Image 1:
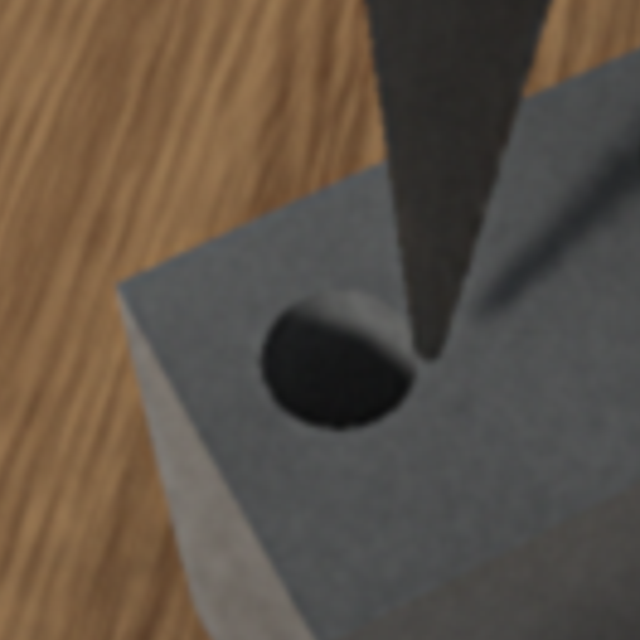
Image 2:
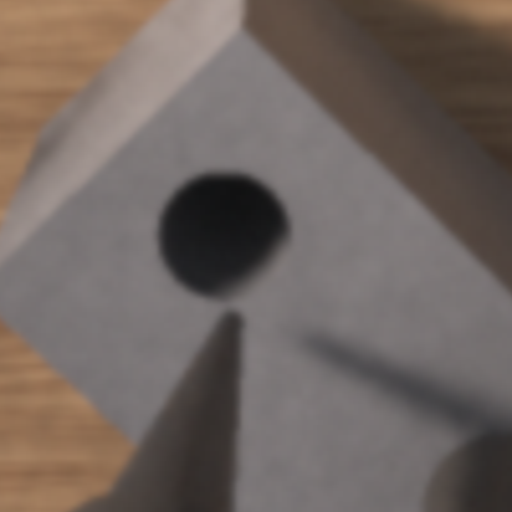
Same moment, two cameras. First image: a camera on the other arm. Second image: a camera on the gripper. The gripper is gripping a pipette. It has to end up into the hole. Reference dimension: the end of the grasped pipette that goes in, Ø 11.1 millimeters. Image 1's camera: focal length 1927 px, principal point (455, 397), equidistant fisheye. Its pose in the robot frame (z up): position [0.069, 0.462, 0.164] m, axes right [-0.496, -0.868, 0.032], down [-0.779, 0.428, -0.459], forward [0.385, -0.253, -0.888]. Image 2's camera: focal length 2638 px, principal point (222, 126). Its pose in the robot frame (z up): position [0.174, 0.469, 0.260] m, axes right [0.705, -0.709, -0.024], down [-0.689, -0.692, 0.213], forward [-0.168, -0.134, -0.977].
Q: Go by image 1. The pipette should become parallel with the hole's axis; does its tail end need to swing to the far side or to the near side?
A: far side
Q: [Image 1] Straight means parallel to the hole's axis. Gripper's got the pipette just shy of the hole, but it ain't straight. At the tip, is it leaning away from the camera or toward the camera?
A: Away
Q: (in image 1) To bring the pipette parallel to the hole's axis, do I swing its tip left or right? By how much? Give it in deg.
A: right, 1°
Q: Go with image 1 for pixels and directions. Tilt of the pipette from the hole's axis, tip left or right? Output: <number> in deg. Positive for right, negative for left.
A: -1
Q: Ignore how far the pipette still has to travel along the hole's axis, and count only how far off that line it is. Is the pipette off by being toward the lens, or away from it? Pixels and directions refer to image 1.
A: Toward the lens, 1.2 mm.
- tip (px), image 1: (428, 347)
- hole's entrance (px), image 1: (339, 359)
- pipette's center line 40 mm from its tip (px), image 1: (453, 40)
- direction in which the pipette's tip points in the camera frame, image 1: [-0.05, 0.38, 0.92]
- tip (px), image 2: (231, 321)
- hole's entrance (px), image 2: (224, 236)
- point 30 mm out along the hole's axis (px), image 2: (215, 337)
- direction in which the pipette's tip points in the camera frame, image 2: [0.11, -0.25, 0.96]
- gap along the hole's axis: 4.0 mm
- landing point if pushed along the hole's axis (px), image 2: (232, 308)
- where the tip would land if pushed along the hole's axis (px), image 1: (427, 373)
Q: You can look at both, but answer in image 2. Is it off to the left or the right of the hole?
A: right
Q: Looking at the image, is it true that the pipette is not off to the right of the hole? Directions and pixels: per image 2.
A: No
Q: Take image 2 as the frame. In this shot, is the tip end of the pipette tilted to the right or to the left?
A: It's tilted to the right.
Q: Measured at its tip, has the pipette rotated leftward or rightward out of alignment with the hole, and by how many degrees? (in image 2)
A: Rightward, 5°
